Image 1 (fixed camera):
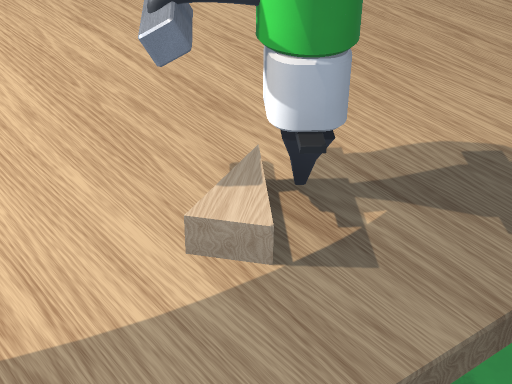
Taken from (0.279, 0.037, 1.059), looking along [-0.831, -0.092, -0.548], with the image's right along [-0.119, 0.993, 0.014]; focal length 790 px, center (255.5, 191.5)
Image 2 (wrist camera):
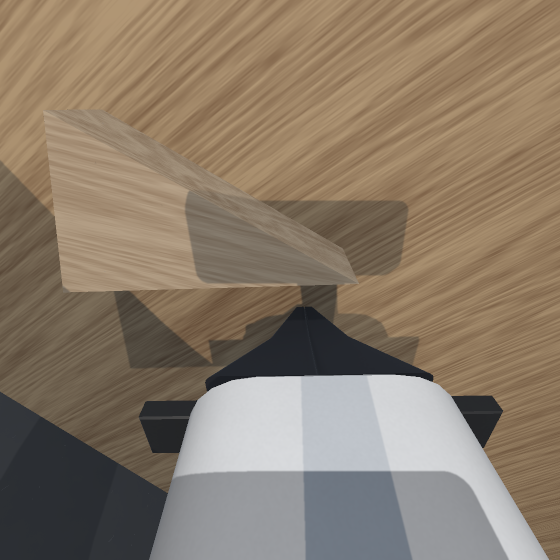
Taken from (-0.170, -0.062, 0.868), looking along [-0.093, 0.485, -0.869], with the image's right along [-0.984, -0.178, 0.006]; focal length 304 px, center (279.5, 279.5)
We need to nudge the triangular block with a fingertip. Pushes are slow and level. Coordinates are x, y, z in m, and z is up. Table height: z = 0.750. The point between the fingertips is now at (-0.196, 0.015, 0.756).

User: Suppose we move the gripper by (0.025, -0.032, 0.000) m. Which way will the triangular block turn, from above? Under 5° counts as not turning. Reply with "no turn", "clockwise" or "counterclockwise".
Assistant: counterclockwise
